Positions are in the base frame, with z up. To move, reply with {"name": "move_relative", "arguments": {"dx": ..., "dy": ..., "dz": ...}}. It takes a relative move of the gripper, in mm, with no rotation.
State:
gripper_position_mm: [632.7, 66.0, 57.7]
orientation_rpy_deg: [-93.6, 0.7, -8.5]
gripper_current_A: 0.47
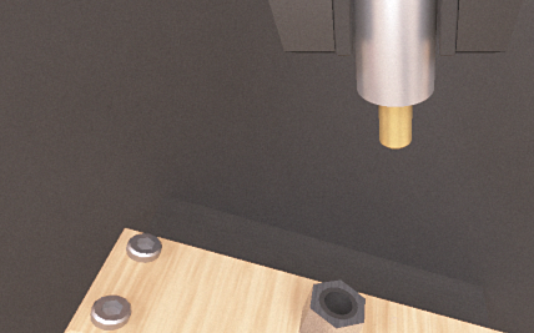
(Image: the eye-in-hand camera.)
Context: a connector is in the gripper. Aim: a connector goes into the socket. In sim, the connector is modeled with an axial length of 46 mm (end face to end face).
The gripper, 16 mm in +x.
{"name": "move_relative", "arguments": {"dx": 16.0, "dy": 0.0, "dz": 0.0}}
